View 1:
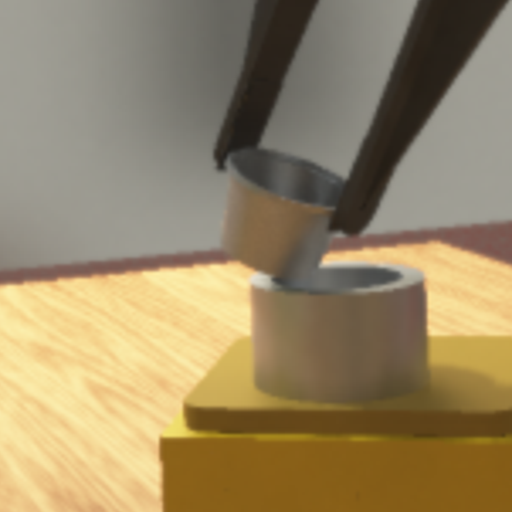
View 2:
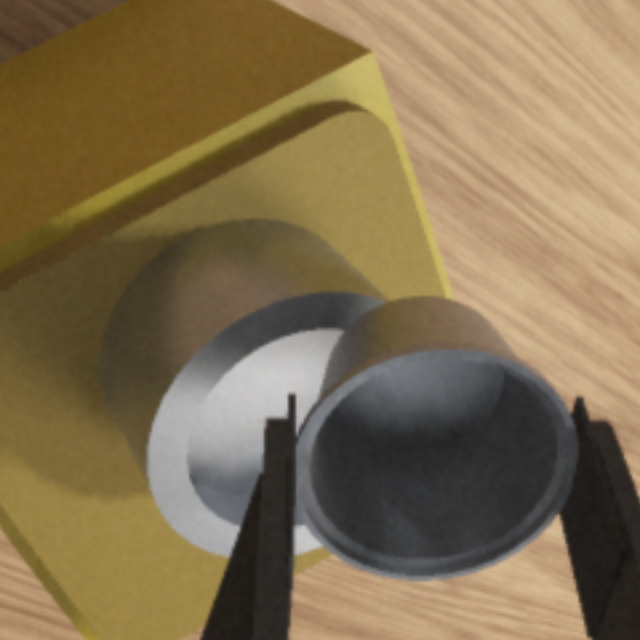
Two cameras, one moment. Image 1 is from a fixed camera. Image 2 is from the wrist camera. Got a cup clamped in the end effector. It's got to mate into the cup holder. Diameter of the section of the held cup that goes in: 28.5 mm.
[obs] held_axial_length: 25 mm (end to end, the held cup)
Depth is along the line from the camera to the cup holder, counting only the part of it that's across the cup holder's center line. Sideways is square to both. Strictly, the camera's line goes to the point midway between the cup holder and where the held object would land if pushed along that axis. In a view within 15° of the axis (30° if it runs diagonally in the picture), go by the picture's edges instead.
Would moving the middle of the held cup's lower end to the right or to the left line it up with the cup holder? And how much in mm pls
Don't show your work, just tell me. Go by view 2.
left, 19.5 mm

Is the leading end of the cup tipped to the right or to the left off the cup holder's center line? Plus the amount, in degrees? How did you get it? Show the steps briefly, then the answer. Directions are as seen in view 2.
Leading end at (418, 378)
20 mm back along its center line: (432, 453)
If it were straight, that would be at (486, 446)
The difference has a component of 45.6 px to the left
At about 7.25 px/mm, that's 45.6 / 7.25 = 6.3 mm
Its tail end leans asin(6.3 / 20) = 18° that way, so its leading end points to the right
Answer: right, 18 degrees

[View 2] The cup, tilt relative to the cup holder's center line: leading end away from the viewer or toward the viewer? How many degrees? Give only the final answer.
away, 14 degrees
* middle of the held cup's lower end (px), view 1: (268, 255)
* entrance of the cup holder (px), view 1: (337, 277)
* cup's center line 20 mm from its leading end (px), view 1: (288, 192)
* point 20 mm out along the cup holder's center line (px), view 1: (334, 207)
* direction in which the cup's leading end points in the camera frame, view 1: [-0.28, 0.94, 0.21]
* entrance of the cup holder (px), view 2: (301, 435)
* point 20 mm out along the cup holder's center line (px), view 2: (356, 508)
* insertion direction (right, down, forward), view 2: [-0.35, -0.32, 0.88]
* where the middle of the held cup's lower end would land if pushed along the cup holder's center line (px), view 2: (397, 357)
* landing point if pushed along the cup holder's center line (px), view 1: (269, 279)

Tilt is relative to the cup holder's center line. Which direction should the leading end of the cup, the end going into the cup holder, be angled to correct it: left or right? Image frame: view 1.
right
